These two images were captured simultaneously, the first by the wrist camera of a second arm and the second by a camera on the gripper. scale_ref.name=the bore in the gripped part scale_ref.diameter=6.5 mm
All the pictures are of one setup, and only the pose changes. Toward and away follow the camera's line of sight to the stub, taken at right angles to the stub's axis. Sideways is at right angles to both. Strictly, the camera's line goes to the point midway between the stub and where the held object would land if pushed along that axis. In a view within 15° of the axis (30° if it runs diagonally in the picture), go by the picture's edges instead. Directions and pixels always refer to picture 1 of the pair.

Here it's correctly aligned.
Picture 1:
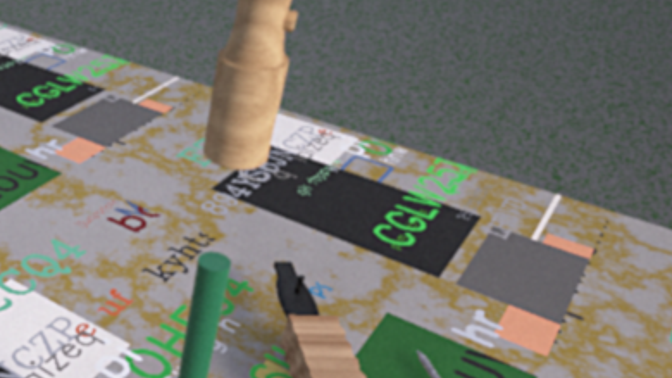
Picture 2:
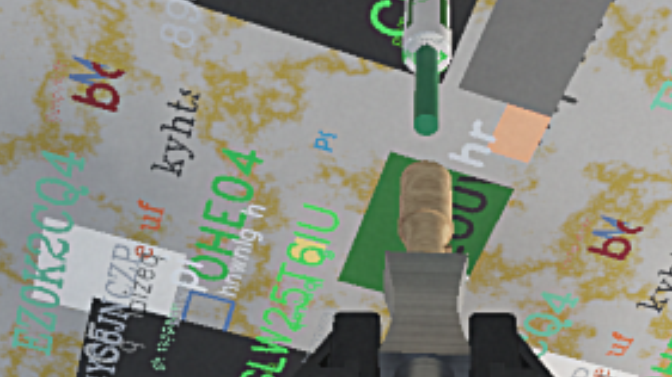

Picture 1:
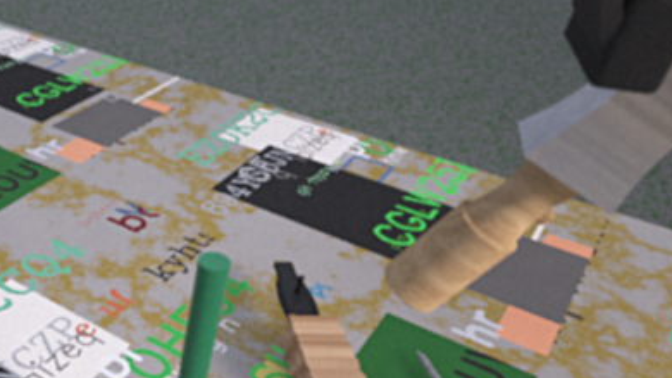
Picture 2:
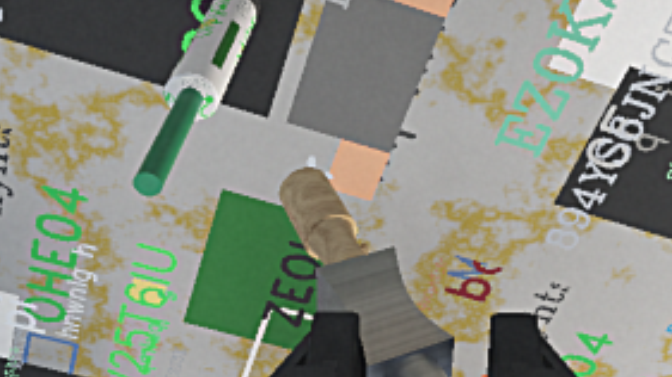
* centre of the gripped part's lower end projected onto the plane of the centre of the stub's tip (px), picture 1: (404, 298)

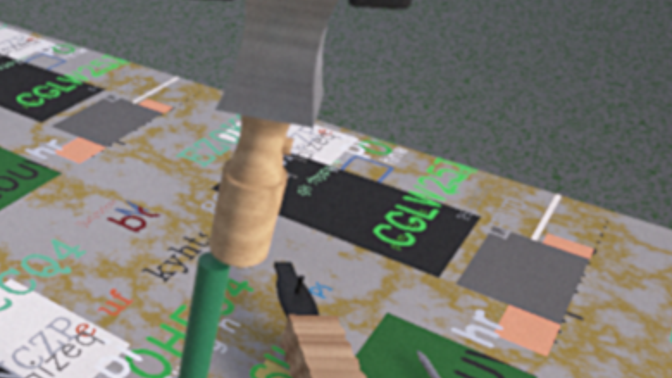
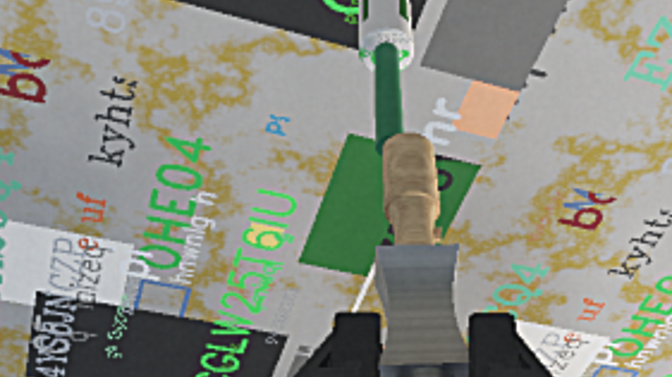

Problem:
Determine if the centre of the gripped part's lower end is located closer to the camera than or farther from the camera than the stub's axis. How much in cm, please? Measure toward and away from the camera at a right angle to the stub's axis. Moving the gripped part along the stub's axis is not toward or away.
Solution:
0.12 cm farther

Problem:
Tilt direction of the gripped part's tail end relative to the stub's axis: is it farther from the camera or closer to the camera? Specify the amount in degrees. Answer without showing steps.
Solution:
4 deg closer
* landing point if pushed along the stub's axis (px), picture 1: (235, 261)

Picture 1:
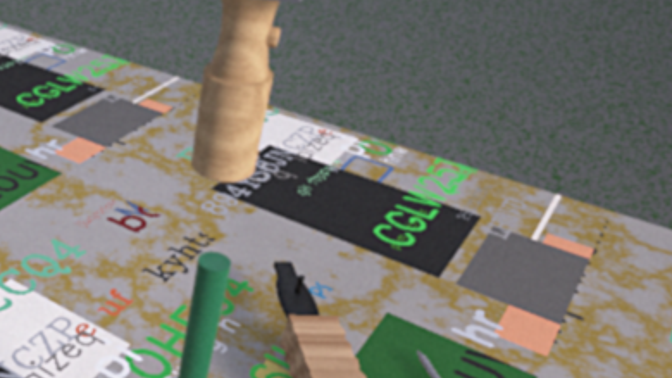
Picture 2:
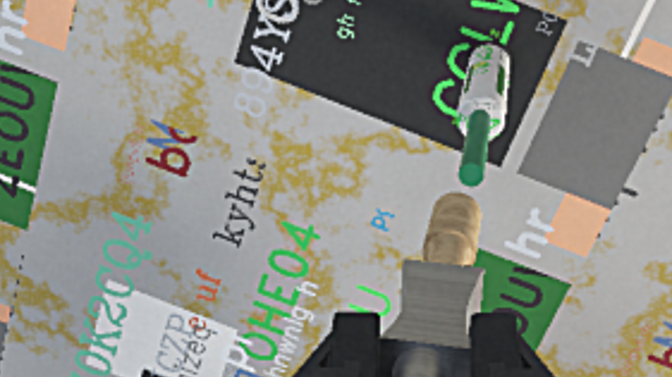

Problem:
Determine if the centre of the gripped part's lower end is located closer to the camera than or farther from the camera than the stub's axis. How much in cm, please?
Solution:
0.01 cm farther

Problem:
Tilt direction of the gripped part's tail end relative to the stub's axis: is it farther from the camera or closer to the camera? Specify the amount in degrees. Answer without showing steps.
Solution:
0 deg
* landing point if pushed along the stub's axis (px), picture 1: (205, 259)

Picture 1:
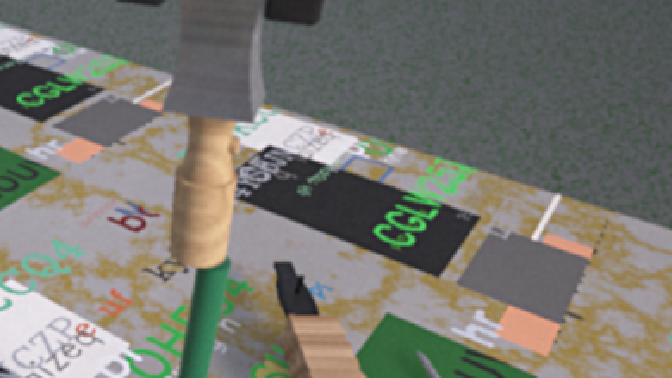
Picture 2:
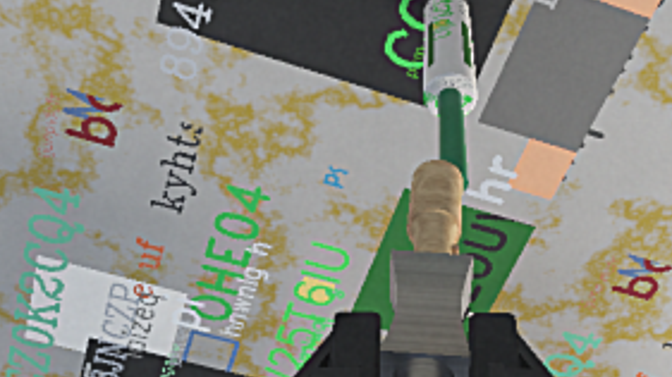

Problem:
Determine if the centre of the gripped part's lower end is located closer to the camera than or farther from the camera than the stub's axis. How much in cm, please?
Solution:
0.15 cm farther

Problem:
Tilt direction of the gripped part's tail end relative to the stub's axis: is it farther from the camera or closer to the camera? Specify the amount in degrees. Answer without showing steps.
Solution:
0 deg
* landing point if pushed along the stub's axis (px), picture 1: (197, 253)
